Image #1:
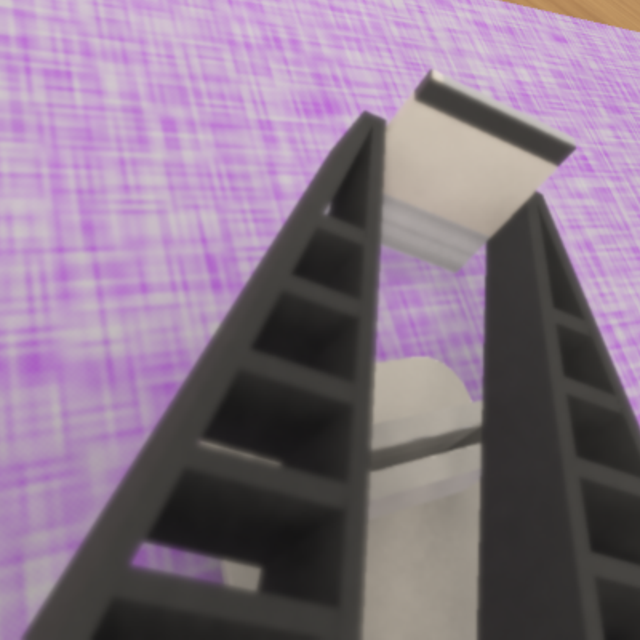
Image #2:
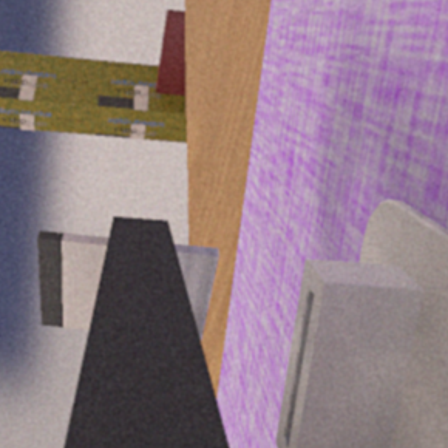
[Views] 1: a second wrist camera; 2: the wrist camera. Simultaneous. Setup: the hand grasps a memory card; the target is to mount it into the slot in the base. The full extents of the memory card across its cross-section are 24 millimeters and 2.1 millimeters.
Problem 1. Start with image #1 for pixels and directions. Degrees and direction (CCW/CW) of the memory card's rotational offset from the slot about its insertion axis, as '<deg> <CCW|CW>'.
25.7 CW
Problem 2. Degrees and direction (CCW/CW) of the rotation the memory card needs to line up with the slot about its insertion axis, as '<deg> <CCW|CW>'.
25.7 CCW
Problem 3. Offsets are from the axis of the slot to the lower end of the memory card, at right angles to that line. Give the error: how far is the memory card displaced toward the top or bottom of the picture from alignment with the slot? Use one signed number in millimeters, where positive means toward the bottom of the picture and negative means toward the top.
-26.3 mm
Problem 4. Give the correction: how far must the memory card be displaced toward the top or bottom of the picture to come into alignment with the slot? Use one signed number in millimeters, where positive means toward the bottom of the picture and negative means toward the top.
+26.3 mm
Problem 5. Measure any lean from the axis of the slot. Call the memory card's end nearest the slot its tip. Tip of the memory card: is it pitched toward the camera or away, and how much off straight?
Toward, 1.8°
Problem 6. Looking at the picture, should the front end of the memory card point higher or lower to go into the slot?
higher
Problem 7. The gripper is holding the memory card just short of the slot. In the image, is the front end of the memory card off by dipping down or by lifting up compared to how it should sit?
down
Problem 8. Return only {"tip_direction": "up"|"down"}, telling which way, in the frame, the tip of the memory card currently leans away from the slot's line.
{"tip_direction": "down"}
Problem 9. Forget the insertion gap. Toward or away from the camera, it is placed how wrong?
Too far away from the camera
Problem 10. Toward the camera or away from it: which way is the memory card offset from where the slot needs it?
Away
